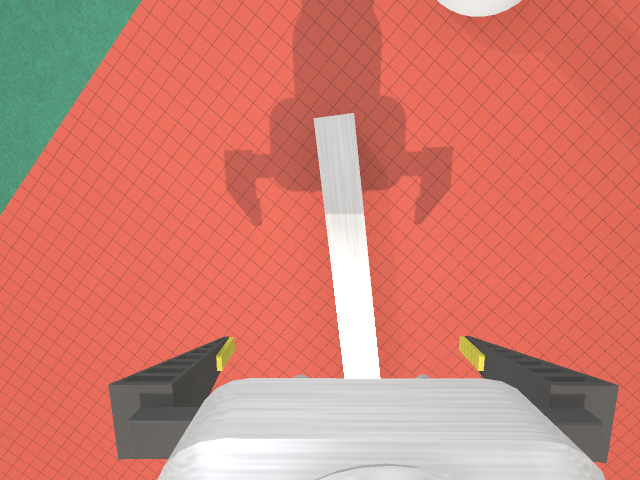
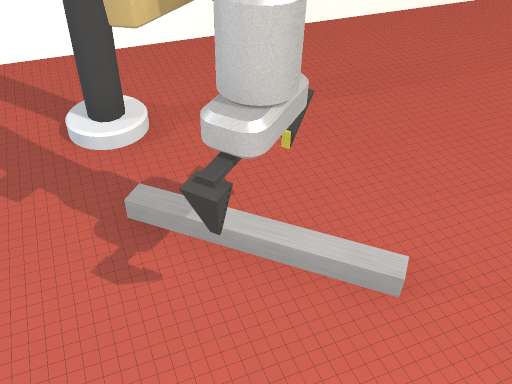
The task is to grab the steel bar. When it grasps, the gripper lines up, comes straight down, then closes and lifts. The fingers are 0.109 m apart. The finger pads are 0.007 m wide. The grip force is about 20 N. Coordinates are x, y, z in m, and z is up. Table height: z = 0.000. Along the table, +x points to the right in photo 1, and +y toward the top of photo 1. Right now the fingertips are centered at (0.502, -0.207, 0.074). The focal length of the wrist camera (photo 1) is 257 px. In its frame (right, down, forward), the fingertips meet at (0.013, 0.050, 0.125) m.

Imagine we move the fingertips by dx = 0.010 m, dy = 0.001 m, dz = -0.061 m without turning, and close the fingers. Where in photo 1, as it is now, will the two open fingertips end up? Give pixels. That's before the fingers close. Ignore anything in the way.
(277, 298) and (428, 297)

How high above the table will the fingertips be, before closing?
0.014 m

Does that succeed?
Yes
